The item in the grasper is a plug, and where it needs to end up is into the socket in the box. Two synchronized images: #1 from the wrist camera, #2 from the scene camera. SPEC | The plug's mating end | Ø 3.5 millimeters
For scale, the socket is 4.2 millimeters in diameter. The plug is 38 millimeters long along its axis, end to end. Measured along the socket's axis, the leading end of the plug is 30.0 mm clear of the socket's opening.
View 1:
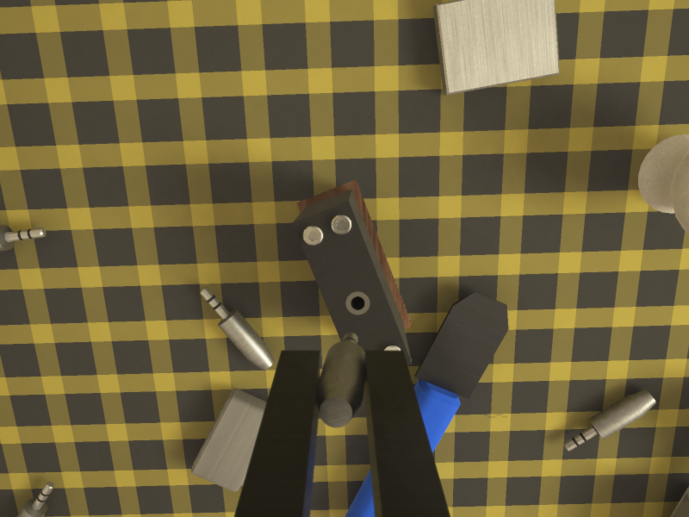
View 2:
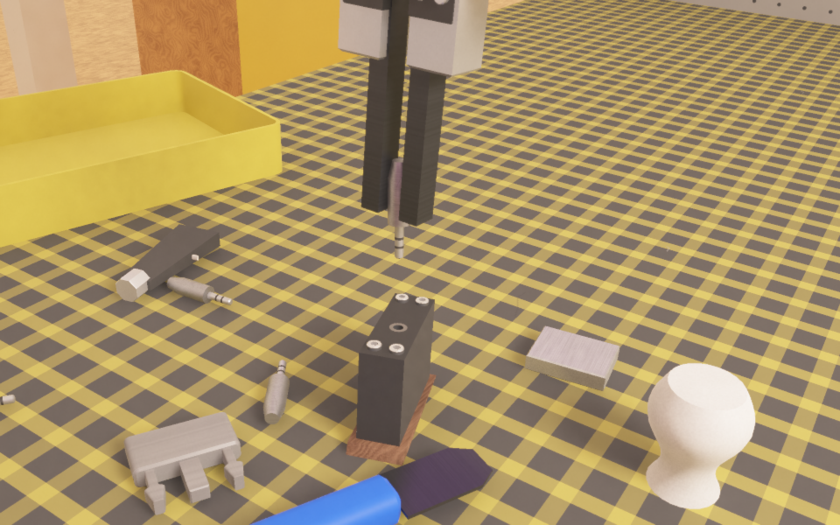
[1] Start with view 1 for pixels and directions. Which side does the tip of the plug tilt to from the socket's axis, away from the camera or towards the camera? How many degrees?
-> 0°
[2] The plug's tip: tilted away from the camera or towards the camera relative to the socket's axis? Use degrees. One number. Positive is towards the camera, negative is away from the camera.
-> 0
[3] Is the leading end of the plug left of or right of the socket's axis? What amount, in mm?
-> Left, 1.4 mm
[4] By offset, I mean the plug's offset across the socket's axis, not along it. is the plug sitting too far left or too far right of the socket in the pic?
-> too far left
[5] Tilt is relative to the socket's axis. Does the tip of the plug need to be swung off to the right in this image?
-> No.
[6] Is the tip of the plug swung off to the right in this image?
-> Yes.
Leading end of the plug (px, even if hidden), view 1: (350, 338)
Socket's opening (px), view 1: (357, 303)
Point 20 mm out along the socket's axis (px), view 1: (357, 325)
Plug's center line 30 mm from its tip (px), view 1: (340, 391)
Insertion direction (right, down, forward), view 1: [0.04, -0.21, 0.98]
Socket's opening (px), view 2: (398, 327)
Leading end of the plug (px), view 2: (398, 257)
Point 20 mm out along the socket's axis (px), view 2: (400, 282)
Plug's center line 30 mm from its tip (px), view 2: (400, 182)
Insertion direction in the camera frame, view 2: [-0.06, 0.91, 0.41]
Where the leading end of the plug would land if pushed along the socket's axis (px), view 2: (395, 326)
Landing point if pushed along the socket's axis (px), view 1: (353, 303)
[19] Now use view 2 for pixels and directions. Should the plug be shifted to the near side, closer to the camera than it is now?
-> Yes
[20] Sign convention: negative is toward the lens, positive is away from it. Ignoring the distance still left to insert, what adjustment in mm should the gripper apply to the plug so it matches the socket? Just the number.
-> -0.8
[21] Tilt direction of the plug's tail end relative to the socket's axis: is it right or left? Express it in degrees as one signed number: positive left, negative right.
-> 2
